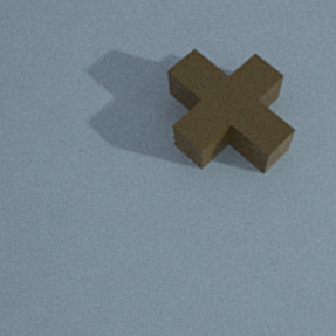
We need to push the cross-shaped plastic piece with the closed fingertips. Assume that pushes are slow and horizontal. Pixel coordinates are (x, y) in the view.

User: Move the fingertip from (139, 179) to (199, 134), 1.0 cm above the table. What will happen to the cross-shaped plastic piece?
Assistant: It slides along with almost no turn.

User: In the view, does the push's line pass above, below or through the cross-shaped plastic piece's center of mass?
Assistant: Through it

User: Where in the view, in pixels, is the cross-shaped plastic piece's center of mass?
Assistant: (228, 110)

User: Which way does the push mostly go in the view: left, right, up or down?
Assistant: right
